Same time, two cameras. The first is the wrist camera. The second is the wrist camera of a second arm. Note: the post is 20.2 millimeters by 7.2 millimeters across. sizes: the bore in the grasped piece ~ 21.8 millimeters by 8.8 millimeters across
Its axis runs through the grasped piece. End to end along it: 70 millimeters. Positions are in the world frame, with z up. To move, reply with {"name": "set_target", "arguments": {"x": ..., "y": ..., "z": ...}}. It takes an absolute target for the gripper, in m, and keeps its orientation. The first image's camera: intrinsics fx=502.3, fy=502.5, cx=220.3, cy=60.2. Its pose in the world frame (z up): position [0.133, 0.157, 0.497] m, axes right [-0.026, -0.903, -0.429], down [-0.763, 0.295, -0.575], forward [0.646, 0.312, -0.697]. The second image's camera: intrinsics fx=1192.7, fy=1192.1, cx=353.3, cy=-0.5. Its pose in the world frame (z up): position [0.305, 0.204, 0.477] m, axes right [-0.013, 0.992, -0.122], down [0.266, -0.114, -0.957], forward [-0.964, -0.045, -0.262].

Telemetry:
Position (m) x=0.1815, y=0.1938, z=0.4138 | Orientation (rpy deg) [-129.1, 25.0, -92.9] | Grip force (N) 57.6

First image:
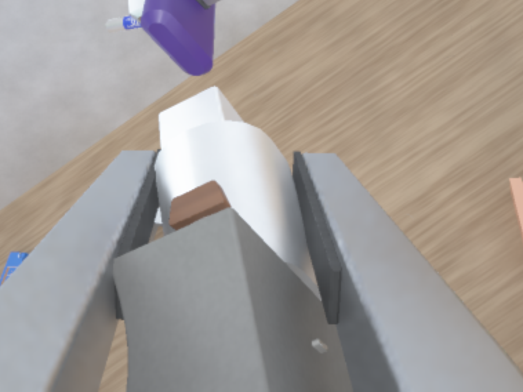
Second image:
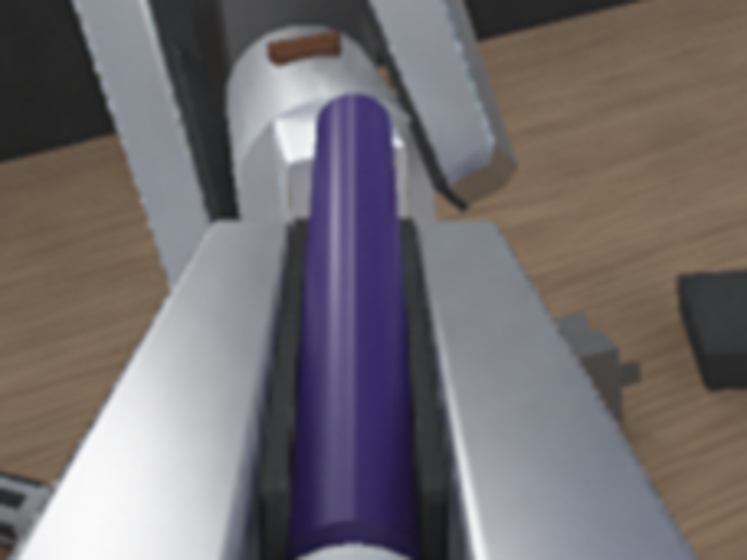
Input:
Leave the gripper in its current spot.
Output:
{"name": "set_target", "arguments": {"x": 0.1815, "y": 0.1938, "z": 0.4138}}
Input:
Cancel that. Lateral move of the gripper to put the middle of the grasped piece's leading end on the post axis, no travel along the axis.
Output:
{"name": "set_target", "arguments": {"x": 0.1832, "y": 0.1956, "z": 0.4296}}
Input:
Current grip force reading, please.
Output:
57.6 N
